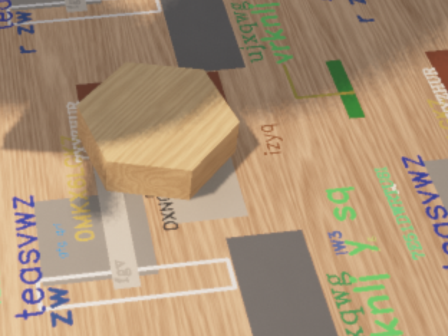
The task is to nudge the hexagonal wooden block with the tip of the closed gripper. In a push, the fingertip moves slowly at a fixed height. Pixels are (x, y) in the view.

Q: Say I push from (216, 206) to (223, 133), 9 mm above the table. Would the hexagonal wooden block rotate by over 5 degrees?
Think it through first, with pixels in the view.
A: In the view, it goes mostly up.
The center of mass is at (156, 128).
The push's line passes right of the center of mass.
Pushing up, right of the center of mass, turns it counterclockwise.
Answer: Yes
